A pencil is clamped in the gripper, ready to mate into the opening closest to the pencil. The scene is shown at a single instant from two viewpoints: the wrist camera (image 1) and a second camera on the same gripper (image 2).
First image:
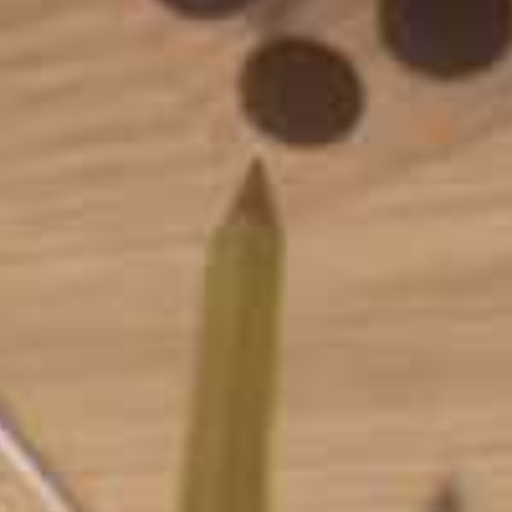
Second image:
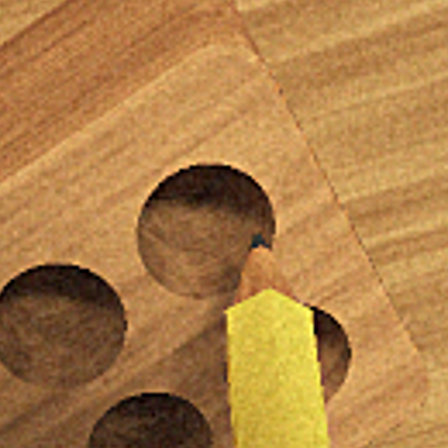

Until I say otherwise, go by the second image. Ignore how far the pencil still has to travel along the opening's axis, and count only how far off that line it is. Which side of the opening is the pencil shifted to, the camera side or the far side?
The camera side, 1.5 mm.
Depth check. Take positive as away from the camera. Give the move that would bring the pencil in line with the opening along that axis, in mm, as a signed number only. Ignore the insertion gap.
+1.5
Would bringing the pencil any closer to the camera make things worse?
Yes
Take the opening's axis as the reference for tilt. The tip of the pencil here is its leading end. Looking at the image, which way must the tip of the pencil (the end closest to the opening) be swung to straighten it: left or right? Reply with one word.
left
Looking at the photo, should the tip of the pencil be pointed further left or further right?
It should be pointed further left.
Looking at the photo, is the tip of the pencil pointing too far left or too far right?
It's pointing too far right.
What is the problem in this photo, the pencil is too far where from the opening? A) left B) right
B
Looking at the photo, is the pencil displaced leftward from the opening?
No
